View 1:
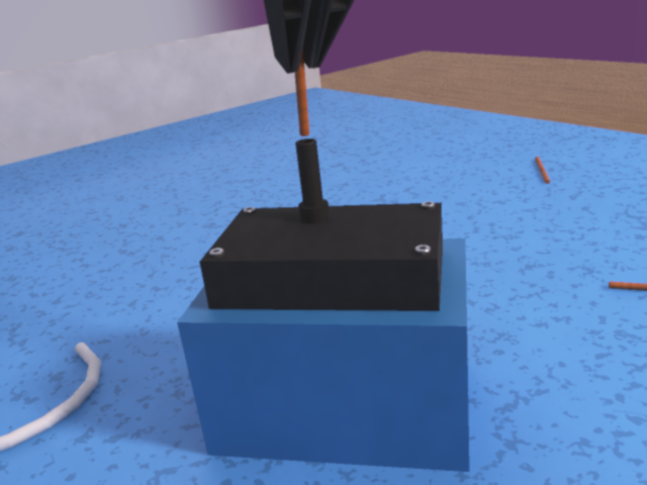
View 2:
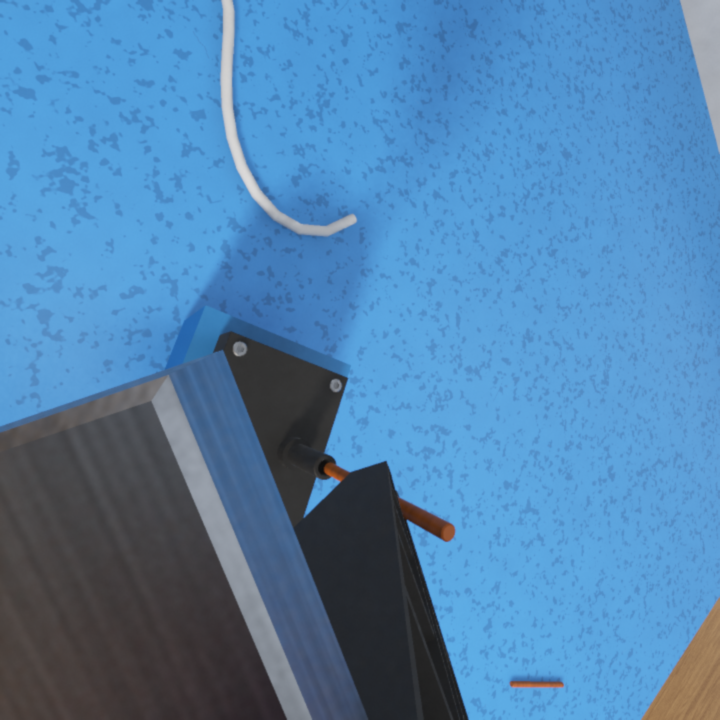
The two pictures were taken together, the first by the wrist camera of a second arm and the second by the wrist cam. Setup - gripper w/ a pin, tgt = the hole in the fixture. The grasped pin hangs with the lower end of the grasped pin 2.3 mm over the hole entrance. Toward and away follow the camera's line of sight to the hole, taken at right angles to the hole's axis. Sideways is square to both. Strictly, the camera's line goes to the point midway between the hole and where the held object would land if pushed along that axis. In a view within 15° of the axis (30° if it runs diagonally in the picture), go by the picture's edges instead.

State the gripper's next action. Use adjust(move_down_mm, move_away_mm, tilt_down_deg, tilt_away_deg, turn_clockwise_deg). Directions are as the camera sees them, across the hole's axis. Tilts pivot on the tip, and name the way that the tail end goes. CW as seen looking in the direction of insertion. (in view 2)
adjust(0.2, -0.2, -2, -1, 0)
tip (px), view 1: [304, 135]
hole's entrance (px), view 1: [305, 141]
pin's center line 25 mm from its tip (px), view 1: [299, 73]
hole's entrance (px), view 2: [325, 467]
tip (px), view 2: [329, 468]
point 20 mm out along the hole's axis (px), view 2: [352, 479]
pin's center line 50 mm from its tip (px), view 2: [413, 513]
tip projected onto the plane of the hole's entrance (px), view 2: [326, 467]
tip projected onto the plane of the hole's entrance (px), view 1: [305, 140]
